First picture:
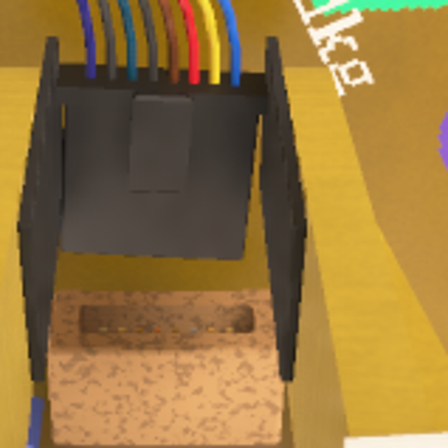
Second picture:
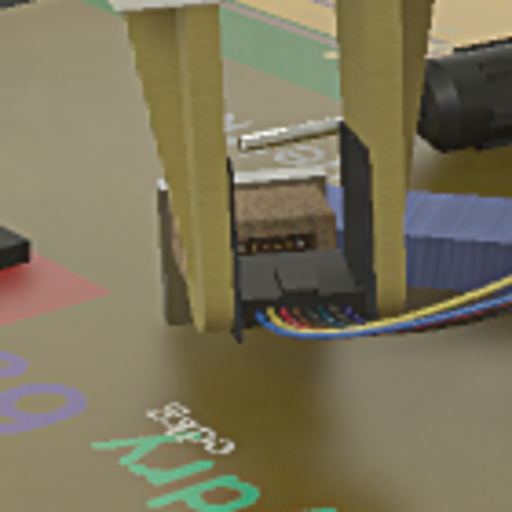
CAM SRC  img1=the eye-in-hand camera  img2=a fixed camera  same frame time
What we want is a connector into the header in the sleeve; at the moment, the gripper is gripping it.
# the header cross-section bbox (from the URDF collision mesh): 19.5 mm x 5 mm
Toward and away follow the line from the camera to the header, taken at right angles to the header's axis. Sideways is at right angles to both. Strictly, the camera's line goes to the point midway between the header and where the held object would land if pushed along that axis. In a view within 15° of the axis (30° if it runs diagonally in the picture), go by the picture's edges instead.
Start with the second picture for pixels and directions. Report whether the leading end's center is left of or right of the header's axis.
Right

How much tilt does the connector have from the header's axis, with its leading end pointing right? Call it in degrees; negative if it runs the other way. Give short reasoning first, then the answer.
Leading end at (284, 264)
20 mm back along its center line: (302, 309)
If it were straight, that would be at (309, 310)
The difference has a component of 6.0 px left
At about 6.29 px/mm, that's 6.0 / 6.29 = 1.0 mm
Its back end leans asin(1.0 / 20) = 3° that way, so its leading end points right
So: +3

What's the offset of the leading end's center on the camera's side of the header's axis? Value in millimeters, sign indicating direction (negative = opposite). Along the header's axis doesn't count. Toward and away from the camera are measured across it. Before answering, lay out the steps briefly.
The second picture: leading end at (284, 264), header at (261, 251)
The first picture: leading end at (152, 246), header at (166, 319)
Let g be the gap along the axis, d the offset away from the second picture's camera, and s the offset to the right in the second picture
s ≈ 2.2 mm
In the second picture it looks 3.7 mm out along the axis: 0.41 g + 0.91 d = 3.7
In the first picture it looks 7.8 mm out along the axis: 0.78 g + 0.57 d - 0.26 s = 7.8
Solving: g = 11.6 mm, d = -1.1 mm
So: +1.1

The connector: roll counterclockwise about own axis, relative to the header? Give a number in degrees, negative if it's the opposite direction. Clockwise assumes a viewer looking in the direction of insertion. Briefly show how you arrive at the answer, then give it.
Across its leading end, its midline runs from (226, 269) to (341, 260)
Matched to the header, that would run from (226, 269) to (341, 260)
So it's rolled about 0°
So: 0

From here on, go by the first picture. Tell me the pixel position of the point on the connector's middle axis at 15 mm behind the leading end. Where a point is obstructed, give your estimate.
(160, 124)

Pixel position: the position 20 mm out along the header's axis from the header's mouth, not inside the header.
(167, 168)

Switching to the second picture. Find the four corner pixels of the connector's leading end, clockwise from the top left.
(226, 256), (341, 248), (342, 273), (227, 281)

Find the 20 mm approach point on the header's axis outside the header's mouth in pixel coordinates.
(285, 295)

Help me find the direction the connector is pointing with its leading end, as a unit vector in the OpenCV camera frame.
[0.03, -0.26, 0.96]

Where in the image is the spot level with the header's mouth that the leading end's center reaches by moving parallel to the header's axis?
(270, 240)

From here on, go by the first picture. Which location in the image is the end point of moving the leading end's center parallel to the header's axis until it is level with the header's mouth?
(152, 329)
